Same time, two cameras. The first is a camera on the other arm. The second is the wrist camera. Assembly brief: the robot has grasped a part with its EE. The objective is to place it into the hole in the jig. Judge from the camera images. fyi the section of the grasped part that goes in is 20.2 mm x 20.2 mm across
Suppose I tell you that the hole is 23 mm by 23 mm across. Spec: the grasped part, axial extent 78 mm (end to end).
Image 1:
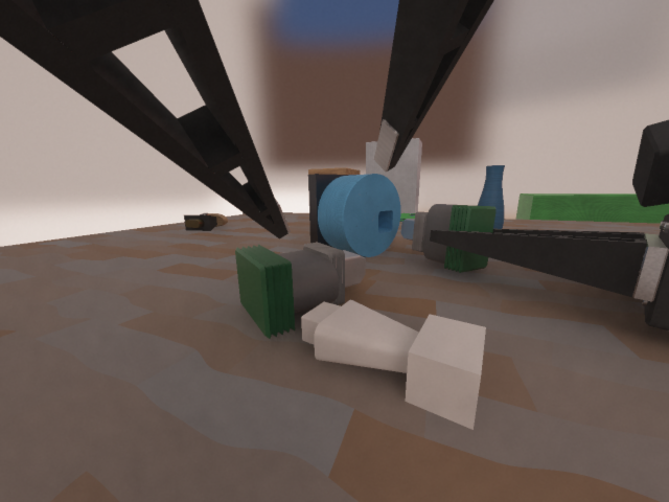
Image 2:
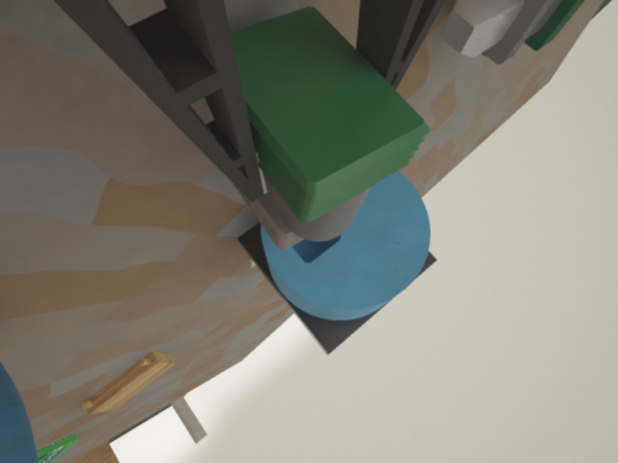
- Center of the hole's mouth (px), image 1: [385, 221]
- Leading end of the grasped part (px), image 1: [405, 227]
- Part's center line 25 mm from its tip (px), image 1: [425, 230]
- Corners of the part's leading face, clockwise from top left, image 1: [401, 221], [410, 221], [409, 233], [400, 233]
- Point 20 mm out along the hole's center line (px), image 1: [400, 223]
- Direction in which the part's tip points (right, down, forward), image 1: [-0.51, -0.19, 0.84]
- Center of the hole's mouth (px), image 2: [310, 233]
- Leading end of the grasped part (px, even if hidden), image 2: [287, 222]
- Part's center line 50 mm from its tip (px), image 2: [299, 153]
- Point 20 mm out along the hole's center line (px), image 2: [312, 218]
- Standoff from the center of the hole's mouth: 18.8 mm
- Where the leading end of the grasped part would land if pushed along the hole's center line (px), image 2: [288, 237]
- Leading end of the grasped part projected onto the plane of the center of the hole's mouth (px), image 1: [391, 225]
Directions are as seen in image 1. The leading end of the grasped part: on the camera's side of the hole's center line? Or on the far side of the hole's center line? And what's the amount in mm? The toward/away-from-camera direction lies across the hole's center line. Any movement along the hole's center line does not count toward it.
Far side, 10.7 mm
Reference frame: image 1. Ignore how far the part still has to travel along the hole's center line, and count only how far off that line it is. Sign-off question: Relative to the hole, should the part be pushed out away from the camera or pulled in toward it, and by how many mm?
In toward the camera, 10.7 mm
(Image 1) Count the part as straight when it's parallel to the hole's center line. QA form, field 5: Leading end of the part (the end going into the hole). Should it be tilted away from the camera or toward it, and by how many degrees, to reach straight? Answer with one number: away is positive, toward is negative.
-7°
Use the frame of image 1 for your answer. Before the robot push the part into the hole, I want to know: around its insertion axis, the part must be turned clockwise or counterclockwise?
Counterclockwise
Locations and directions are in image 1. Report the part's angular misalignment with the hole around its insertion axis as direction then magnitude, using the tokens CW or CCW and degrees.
CW 4
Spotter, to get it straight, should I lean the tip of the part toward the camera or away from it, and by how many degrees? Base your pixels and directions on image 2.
Away from the camera, 4°
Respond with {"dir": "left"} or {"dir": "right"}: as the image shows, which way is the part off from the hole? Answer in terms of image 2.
{"dir": "left"}
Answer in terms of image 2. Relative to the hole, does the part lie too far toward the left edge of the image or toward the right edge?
It lies too far toward the left edge.
